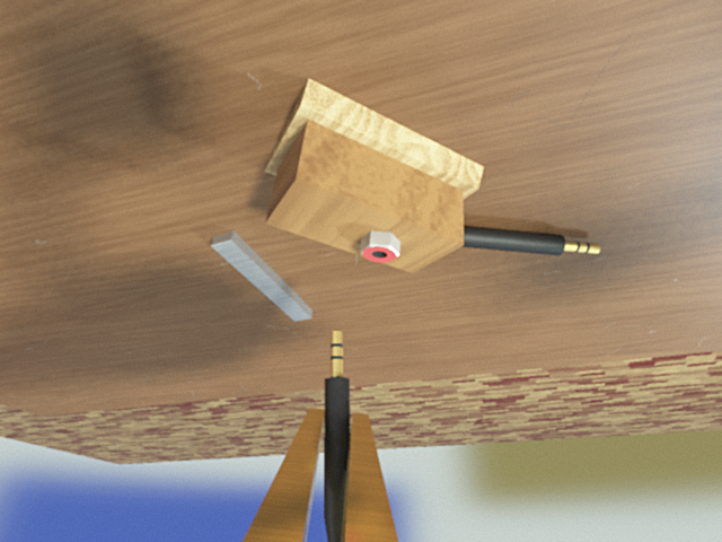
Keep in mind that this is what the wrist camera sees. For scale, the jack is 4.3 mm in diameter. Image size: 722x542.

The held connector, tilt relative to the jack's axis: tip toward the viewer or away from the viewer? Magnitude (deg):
toward, 1°

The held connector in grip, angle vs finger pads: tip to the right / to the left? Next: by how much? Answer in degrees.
left, 8°

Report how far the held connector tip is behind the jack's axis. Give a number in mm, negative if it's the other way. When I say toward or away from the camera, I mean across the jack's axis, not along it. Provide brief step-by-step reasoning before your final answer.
Tip at x=336, y=330, jack at x=379, y=254
Gap along the axis ≈ 15.5 mm
Pushed straight in, it lands at x=342, y=282
Its miss has a component of 31.7 px away from the viewer
Scale that way ≈ 1.46 px/mm
Offset = 31.7 / 1.46 = 21.7 mm
=> 21.7

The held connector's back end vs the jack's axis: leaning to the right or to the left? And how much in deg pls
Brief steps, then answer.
Tip at x=336, y=330
50 mm back along its center line: x=338, y=528
If it were straight, that would be at x=311, y=528
The difference has a component of 26.8 px to the right
At about 4.07 px/mm, that's 26.8 / 4.07 = 6.6 mm
Its back end leans asin(6.6 / 50) = 8° that way, so its tip points to the left
=> right, 8°
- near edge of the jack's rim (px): x=380, y=250
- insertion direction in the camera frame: [0.10, -0.90, 0.41]
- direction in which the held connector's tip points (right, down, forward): [-0.03, -0.92, 0.40]
